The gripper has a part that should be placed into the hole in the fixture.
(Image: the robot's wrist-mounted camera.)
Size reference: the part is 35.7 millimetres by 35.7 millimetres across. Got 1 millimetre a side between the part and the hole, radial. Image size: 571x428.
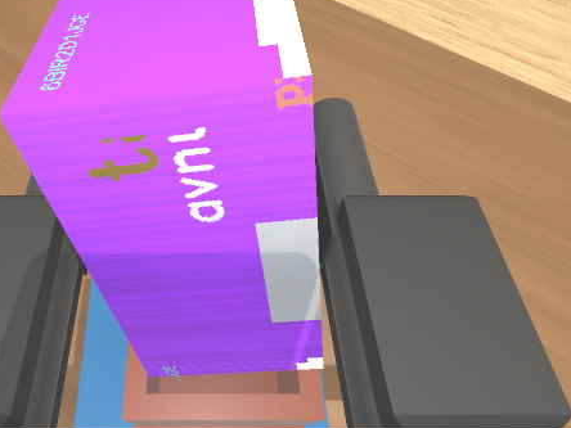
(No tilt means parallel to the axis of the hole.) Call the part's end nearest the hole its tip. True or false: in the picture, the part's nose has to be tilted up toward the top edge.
True
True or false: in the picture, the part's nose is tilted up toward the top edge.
False
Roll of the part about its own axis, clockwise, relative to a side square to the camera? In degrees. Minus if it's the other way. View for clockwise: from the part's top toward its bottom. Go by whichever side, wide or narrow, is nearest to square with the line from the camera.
12
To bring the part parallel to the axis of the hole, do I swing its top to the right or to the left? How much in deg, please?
10° right
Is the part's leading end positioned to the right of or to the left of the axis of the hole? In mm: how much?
1.8 mm right
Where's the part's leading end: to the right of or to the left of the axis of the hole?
right
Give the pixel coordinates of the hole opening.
(221, 313)
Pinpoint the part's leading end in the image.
(232, 293)
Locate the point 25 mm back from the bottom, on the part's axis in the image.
(215, 226)
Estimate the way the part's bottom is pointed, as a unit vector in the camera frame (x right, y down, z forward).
[0.17, 0.75, 0.64]
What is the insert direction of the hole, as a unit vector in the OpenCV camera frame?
[0.00, 0.55, 0.84]
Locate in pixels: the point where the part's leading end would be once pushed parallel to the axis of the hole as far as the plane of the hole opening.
(228, 313)
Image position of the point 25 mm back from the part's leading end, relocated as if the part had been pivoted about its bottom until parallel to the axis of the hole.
(239, 258)
